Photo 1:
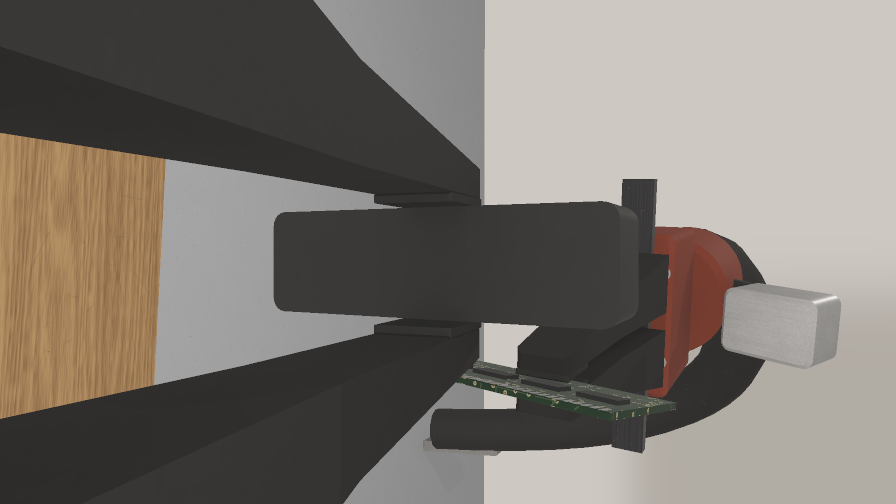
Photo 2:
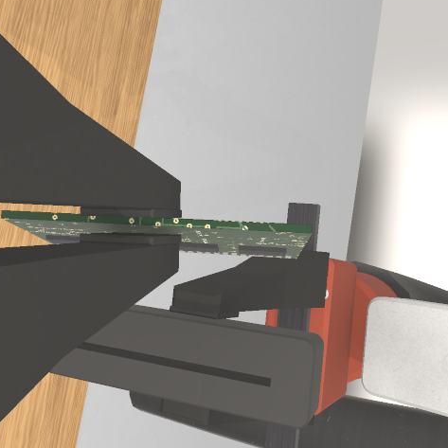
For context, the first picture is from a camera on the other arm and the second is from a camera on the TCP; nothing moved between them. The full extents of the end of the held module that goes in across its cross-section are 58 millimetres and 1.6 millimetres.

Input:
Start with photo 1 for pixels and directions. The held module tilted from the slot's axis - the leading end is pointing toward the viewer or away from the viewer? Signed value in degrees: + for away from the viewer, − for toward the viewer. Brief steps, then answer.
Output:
Leading end at [486, 386]
30 mm back along its center line: [556, 382]
If it were straight, that would be at [532, 364]
The difference has a component of 20.5 px toward the viewer
At about 3.68 px/mm, that's 20.5 / 3.68 = 5.6 mm
Its rear end leans asin(5.6 / 30) = 11° that way, so its leading end points away from the viewer
Final answer: 11
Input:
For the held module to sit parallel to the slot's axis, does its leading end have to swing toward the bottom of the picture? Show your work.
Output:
Leading end at [486, 386]
30 mm back along its center line: [556, 382]
If it were straight, that would be at [532, 364]
The difference has a component of 21.1 px toward the bottom of the picture
At about 3.98 px/mm, that's 21.1 / 3.98 = 5.3 mm
Its rear end leans asin(5.3 / 30) = 10° that way, so its leading end points toward the top of the picture
Final answer: yes
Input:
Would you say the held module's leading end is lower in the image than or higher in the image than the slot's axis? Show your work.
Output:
Leading end at [486, 386], slot at [448, 256]
Gap along the axis ≈ 9.3 mm
Pushed straight in, it lands at [468, 395]
Its miss has a component of 139.3 px toward the bottom of the picture
Scale that way ≈ 4.89 px/mm
Offset = 139.3 / 4.89 = 28.5 mm
Final answer: lower
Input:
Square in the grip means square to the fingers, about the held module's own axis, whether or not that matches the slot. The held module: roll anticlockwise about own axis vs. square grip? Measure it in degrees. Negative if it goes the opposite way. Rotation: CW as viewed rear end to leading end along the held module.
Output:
-1
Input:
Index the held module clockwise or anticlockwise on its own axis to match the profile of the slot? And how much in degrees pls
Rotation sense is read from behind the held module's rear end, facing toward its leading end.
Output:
4° clockwise
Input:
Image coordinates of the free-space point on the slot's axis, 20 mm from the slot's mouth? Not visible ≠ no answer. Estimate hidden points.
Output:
[487, 256]
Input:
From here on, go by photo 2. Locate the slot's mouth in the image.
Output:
[154, 359]
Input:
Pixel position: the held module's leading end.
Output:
[170, 248]
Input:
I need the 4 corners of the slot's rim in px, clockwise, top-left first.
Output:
[58, 336], [268, 377], [268, 386], [57, 344]
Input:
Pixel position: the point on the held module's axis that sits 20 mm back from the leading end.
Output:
[159, 234]
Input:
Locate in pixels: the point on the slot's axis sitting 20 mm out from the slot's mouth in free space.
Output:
[120, 370]
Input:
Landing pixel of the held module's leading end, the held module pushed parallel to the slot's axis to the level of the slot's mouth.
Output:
[183, 250]
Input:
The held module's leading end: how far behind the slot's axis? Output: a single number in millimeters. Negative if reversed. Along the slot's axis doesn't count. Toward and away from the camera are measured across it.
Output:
-11.0
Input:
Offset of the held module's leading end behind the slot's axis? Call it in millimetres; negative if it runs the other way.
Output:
-11.0
